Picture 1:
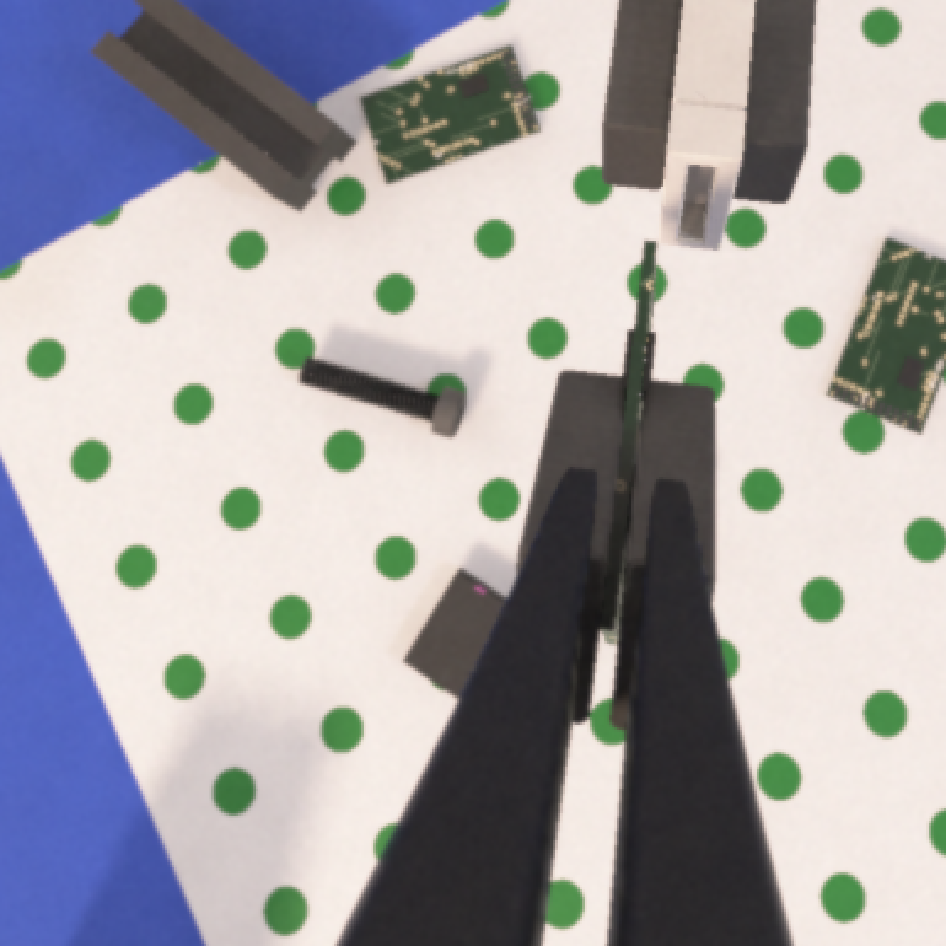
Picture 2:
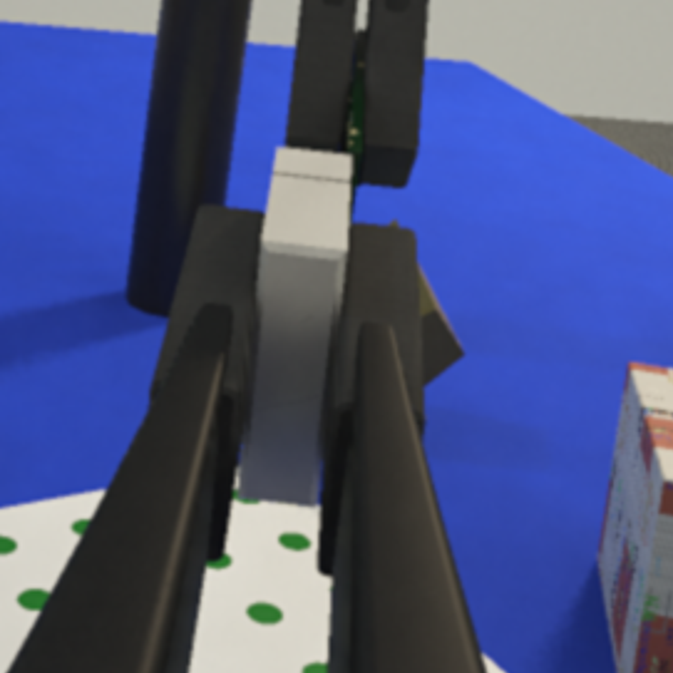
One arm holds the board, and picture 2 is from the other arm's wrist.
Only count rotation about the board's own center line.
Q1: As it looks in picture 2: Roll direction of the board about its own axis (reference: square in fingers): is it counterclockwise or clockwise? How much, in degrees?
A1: clockwise, 1.5°
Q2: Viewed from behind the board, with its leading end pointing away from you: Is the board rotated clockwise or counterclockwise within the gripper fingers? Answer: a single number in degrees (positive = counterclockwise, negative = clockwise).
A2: +1.5
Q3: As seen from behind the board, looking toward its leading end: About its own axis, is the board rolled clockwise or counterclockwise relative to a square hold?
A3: counterclockwise
